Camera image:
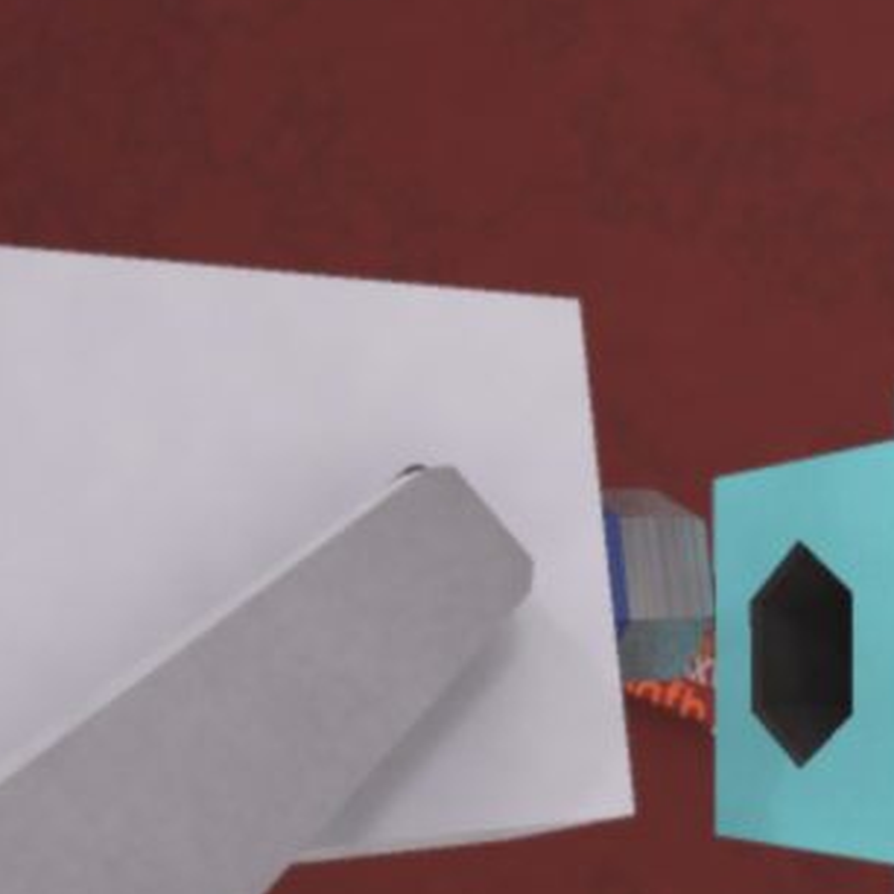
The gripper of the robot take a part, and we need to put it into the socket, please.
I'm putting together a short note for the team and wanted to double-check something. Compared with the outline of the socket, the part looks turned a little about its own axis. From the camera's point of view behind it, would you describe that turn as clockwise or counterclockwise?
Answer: Counterclockwise
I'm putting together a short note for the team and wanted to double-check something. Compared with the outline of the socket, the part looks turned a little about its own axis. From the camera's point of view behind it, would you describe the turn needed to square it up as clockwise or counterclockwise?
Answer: Clockwise
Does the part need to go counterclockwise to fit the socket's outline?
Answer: No
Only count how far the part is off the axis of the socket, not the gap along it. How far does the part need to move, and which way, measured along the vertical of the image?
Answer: 5 mm toward the bottom
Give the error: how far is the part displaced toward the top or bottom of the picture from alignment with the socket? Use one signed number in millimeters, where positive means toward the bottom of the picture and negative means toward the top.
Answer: -5 mm
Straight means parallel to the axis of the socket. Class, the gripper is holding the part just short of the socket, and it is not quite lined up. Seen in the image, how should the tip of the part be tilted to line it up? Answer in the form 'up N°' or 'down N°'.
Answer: down 3°
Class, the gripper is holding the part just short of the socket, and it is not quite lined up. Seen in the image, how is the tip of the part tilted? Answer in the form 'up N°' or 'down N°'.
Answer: up 3°
